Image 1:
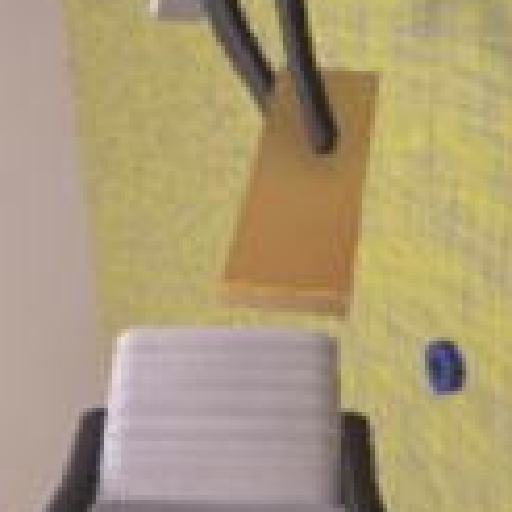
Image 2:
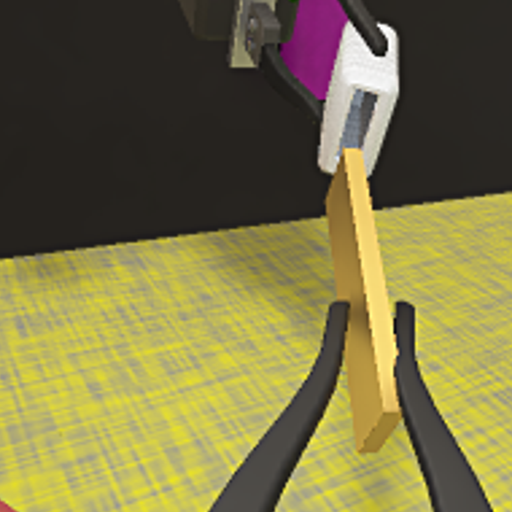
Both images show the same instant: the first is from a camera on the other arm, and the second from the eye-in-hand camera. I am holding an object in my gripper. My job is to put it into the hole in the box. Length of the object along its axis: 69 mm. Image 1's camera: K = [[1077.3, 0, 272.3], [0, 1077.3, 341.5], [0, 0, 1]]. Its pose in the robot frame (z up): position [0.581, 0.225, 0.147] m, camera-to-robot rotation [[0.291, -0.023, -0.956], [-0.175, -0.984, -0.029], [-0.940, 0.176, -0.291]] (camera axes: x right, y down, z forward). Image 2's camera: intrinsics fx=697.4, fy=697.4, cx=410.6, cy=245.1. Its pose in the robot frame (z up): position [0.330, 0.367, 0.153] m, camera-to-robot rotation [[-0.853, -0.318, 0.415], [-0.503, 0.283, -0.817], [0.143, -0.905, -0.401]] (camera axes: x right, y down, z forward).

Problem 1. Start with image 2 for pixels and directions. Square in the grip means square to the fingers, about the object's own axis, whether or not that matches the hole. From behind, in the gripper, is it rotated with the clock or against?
with
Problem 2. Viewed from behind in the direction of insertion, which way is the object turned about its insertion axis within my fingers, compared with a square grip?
Clockwise
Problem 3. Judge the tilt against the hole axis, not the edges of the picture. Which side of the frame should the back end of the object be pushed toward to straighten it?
Left
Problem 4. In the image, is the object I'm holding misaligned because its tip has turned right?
No
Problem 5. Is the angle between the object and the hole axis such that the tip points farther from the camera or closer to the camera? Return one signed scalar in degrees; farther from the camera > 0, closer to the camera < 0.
-9.0
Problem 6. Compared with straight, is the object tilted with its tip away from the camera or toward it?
It's tilted with its tip toward the camera.
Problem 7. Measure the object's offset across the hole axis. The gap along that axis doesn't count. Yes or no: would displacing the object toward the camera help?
Yes
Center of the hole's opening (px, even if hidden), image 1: (218,346)
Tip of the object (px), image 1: (284,301)
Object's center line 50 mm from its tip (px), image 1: (319,128)
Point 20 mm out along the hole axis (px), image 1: (224,245)
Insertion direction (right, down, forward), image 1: [-0.02, 0.81, -0.59]
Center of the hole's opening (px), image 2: (356,127)
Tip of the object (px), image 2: (342,175)
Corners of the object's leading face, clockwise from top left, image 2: (343,146), (361,148), (342,202), (324,200)
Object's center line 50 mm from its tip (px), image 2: (368,348)
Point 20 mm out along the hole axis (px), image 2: (353,176)
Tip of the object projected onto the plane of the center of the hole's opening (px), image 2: (343,157)
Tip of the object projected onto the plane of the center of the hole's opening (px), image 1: (283,343)
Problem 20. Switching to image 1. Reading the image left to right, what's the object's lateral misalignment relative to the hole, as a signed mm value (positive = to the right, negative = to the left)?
+10 mm
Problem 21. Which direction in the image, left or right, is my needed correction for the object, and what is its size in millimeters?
Left, 10 mm
